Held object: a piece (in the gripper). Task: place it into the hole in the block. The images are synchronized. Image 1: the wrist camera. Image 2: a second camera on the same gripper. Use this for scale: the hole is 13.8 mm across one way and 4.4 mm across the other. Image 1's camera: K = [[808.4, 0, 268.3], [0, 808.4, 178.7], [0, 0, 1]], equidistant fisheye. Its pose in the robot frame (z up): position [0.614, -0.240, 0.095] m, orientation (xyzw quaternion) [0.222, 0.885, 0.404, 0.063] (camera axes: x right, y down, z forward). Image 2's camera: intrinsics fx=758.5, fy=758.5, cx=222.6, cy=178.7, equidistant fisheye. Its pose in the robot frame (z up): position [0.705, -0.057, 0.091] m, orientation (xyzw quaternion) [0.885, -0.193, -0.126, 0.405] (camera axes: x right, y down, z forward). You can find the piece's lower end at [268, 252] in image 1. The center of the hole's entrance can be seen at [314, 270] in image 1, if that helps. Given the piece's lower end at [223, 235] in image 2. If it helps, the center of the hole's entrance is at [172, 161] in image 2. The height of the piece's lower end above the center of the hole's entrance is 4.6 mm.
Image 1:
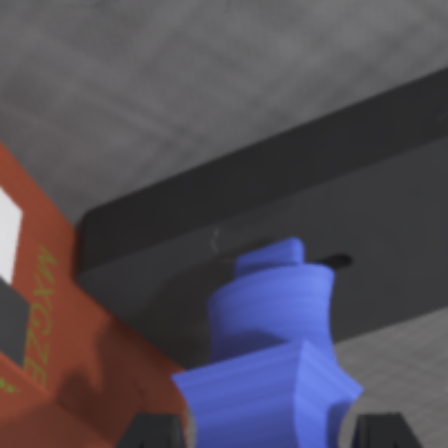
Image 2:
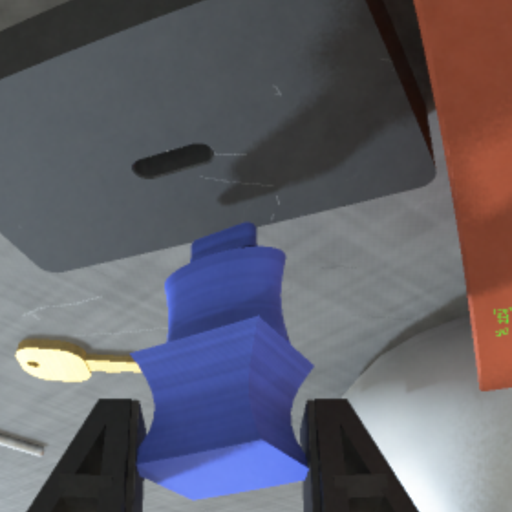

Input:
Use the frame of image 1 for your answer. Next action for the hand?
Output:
Swing the piece's back end 4 degrees right, pivoting on its tip. Turn it 5 degrees clockwise, as seen from its back end. Move the piece 7 mm right and 13 mm away from the camera. Then guide it straight in.
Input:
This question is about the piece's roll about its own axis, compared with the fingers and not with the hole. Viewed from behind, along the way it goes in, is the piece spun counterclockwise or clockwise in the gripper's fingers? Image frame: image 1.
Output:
counterclockwise
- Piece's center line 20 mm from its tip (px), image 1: [268, 364]
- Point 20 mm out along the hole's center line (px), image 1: [326, 371]
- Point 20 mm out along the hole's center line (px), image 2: [157, 268]
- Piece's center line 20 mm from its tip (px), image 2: [223, 342]
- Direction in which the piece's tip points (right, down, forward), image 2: [0.00, -0.76, 0.65]
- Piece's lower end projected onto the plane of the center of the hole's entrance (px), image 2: [225, 213]
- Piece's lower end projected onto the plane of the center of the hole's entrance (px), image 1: [266, 229]
